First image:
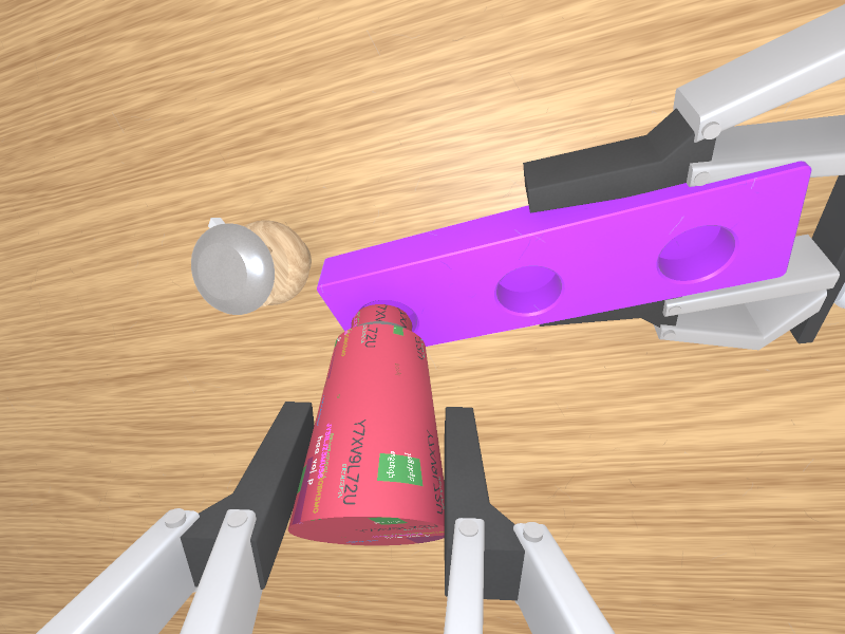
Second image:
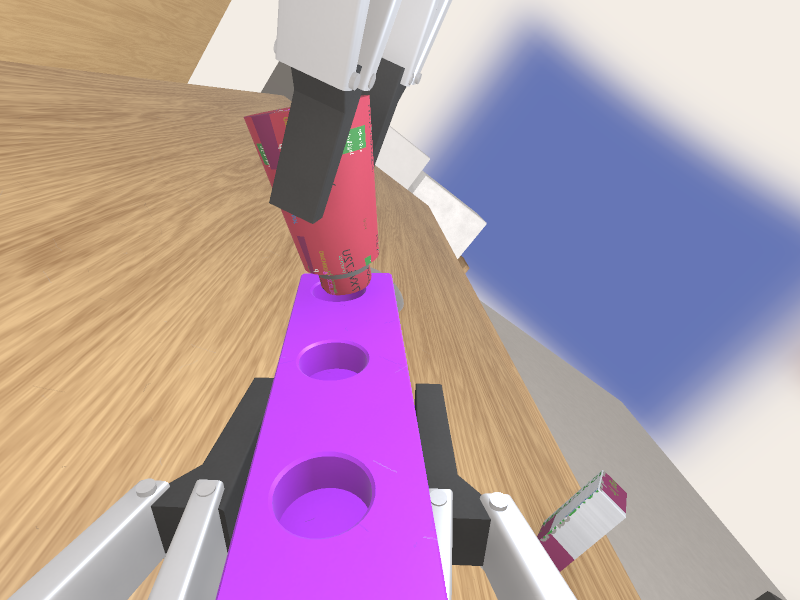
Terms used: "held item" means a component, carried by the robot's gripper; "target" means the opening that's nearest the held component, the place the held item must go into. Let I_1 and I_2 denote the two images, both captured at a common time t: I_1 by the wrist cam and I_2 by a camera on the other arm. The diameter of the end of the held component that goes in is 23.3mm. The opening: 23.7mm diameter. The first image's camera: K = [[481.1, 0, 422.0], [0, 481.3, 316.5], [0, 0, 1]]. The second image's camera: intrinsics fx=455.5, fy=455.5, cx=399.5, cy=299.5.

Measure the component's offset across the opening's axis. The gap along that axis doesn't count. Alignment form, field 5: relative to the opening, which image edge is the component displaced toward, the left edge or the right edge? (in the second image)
Right edge
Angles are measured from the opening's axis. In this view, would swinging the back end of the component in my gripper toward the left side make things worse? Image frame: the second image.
Yes
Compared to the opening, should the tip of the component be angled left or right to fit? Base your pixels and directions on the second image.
Left.
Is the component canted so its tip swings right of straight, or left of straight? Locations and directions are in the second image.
Right
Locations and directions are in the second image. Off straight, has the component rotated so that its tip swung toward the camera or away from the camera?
Toward the camera
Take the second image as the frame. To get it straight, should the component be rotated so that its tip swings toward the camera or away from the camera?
Away from the camera
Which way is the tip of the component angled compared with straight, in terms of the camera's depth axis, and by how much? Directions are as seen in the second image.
Toward the camera, 2°
